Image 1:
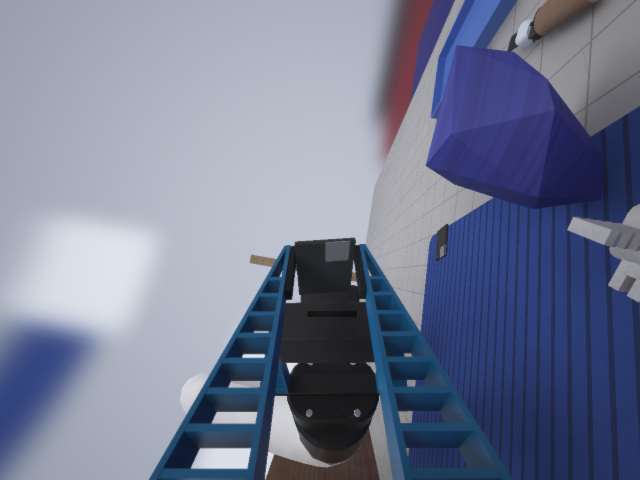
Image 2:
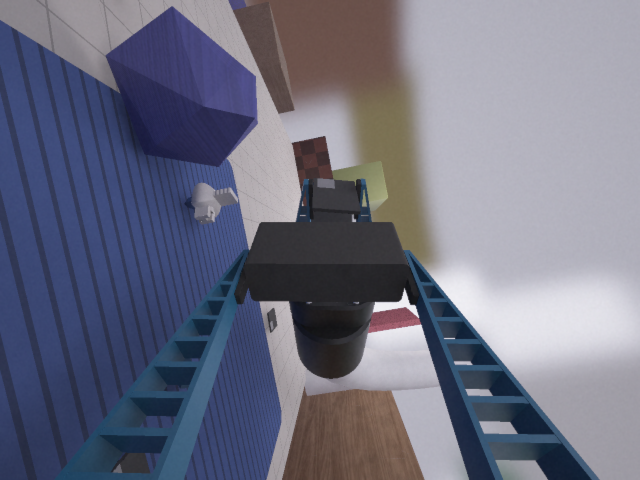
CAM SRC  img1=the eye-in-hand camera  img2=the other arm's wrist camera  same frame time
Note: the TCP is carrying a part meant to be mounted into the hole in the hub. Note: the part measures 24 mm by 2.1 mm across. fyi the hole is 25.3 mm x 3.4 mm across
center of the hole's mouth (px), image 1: (332, 313)
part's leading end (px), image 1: (324, 291)
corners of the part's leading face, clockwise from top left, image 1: (298, 291), (349, 287), (350, 291), (299, 295)
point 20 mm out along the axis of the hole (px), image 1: (333, 290)
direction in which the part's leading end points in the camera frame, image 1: [0.00, 0.74, 0.67]
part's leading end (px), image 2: (336, 211)
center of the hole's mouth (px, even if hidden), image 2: (328, 234)
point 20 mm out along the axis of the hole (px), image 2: (328, 211)
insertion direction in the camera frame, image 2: [-0.02, 0.60, -0.80]
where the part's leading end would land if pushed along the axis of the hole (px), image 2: (337, 228)
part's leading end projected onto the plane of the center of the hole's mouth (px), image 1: (324, 308)
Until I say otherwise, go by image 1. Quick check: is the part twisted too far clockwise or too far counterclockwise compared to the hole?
counterclockwise
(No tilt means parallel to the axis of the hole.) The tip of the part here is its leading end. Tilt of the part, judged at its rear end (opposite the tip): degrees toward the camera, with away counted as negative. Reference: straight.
-3°
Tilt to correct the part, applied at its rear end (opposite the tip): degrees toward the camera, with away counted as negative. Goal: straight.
3°
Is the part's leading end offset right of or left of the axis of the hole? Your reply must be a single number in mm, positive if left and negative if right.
4.1
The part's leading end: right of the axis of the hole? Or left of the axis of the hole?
left
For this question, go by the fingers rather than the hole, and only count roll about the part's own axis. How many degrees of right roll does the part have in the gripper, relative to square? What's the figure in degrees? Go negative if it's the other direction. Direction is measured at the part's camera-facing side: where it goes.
6
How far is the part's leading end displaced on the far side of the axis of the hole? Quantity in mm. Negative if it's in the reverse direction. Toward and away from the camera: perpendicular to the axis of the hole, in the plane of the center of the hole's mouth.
2.8
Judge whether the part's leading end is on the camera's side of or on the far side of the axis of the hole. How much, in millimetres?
far side, 2.8 mm
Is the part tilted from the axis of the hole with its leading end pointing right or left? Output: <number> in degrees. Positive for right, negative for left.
-1
